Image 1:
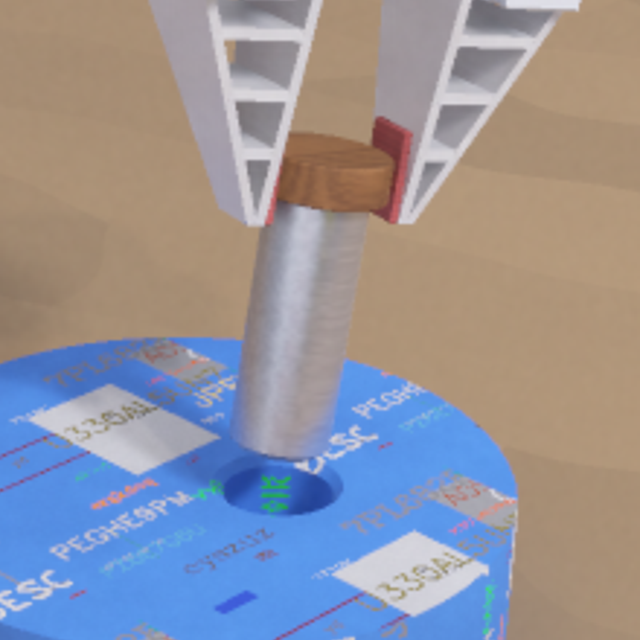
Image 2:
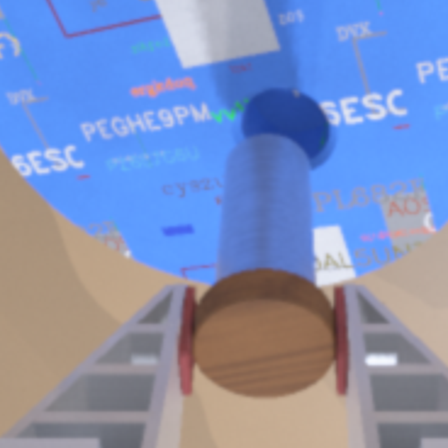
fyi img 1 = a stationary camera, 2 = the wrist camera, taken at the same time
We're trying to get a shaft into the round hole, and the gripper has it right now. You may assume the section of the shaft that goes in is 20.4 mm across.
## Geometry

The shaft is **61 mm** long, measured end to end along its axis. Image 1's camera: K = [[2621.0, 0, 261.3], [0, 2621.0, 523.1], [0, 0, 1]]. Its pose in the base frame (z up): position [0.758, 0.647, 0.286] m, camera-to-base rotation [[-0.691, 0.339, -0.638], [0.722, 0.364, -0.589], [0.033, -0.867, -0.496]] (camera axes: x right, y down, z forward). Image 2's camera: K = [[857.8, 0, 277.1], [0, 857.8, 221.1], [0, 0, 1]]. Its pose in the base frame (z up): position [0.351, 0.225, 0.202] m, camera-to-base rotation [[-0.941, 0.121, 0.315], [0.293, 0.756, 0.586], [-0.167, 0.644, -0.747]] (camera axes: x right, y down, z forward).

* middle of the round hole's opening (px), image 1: [277, 483]
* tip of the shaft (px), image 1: [278, 445]
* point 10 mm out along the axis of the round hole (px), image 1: [279, 440]
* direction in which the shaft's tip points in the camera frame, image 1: [-0.15, 0.92, 0.37]
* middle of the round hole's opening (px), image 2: [283, 131]
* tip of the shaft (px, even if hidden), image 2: [267, 167]
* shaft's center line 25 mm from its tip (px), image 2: [266, 231]
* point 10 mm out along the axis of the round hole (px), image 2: [277, 155]
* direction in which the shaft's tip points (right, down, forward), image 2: [0.00, -0.60, 0.80]
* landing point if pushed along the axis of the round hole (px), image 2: [275, 141]
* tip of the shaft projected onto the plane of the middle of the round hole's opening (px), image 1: [276, 492]
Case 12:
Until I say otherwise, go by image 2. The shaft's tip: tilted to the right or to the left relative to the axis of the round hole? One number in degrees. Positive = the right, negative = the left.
-9
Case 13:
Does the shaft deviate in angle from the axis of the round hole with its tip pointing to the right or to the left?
left
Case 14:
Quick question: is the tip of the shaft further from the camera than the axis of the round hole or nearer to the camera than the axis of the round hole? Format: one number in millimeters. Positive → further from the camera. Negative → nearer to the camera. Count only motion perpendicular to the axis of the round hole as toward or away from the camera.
3.6
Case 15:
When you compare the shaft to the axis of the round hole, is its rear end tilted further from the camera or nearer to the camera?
nearer
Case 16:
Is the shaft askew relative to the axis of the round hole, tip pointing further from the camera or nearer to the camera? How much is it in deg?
6° further
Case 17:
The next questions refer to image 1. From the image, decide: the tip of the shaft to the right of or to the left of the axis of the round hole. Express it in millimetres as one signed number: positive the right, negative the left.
-0.3
